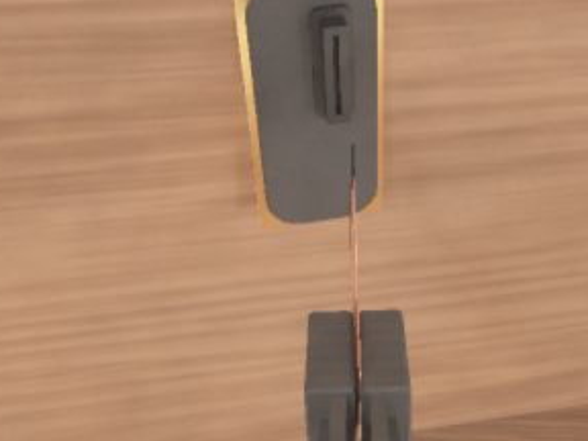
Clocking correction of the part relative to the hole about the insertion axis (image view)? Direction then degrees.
CCW 2 deg

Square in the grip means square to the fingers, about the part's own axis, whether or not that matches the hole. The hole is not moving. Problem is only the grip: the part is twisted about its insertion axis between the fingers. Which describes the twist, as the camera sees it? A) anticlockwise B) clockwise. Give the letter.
B

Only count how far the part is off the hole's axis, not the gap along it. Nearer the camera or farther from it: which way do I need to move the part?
Nearer the camera.

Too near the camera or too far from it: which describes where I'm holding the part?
Too far from it.

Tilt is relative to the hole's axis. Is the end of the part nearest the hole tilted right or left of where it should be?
right

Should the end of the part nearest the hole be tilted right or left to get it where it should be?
left

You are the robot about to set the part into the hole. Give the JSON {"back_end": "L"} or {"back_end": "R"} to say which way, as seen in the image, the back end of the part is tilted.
{"back_end": "L"}

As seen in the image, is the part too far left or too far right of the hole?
Too far left

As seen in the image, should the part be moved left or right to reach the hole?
Right

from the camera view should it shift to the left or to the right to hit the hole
to the right
